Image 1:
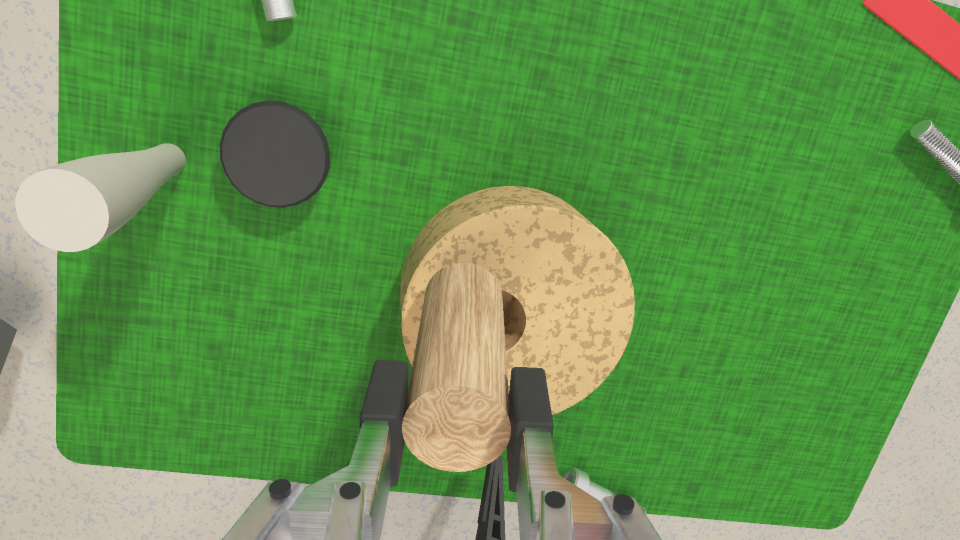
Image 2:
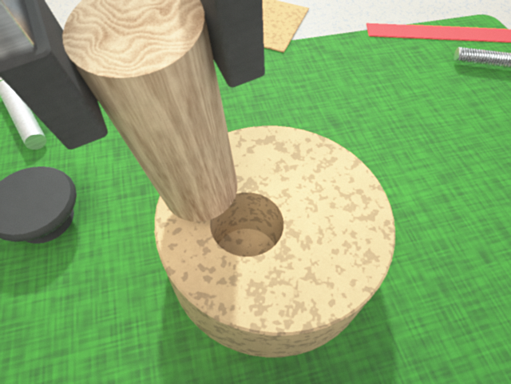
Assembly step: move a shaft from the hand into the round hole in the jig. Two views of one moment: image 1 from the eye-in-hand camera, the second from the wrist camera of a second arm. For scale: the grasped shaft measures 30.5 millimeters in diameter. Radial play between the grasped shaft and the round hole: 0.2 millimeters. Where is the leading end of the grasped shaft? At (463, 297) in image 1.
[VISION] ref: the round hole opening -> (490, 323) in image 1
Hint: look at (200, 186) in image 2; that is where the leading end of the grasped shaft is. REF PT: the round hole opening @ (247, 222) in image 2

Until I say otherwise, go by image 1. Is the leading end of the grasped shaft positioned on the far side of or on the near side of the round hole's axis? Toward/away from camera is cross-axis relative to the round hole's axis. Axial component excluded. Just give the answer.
near side
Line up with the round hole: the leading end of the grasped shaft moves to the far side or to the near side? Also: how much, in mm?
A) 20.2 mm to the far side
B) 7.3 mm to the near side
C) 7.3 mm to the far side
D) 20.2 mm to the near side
A
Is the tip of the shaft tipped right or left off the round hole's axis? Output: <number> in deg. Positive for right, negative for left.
9
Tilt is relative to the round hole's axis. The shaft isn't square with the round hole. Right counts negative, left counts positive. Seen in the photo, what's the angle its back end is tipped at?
9°
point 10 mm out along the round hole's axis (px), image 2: (247, 210)
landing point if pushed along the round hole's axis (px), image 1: (460, 286)
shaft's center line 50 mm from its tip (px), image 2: (168, 107)
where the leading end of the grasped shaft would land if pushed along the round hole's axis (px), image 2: (202, 202)
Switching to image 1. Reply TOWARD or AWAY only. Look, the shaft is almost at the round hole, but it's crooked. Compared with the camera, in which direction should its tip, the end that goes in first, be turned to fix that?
AWAY
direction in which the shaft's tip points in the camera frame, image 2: [0.05, 0.43, 0.90]
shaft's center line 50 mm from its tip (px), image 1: (459, 371)
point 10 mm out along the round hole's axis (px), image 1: (494, 333)
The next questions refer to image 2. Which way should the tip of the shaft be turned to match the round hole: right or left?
Left
